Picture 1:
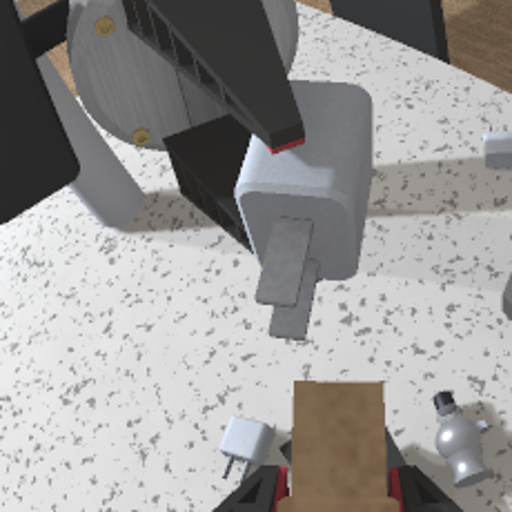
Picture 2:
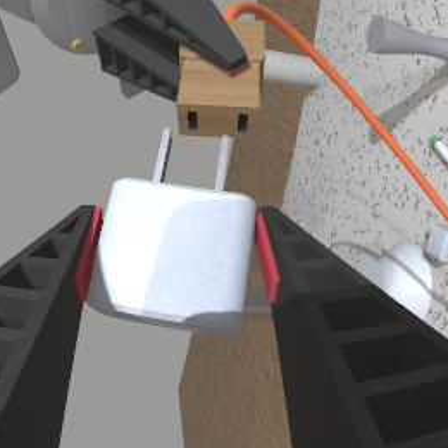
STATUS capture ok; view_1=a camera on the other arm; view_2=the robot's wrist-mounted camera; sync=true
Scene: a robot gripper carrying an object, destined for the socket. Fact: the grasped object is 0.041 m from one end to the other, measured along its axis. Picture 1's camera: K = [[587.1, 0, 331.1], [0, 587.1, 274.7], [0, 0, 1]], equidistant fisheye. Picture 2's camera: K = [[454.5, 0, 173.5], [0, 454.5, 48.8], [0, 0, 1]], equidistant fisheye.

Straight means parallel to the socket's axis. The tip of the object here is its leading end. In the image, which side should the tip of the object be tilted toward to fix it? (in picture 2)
Left
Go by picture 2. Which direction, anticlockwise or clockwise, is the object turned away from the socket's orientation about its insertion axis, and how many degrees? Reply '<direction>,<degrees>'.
clockwise,3
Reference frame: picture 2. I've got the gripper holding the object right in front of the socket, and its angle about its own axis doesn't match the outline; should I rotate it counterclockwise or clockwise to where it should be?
Rotate it 3° counterclockwise.
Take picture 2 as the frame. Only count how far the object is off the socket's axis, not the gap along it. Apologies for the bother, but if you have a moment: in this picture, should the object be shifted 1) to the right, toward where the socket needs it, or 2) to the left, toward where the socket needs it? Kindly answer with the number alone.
1
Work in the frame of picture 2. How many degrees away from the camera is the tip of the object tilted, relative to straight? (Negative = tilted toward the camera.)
-9°
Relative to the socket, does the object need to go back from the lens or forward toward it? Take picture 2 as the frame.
Back from the lens, 8.9 mm.
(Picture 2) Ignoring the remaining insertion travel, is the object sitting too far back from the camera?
No.
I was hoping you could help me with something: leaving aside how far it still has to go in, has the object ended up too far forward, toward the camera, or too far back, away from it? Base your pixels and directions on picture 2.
forward
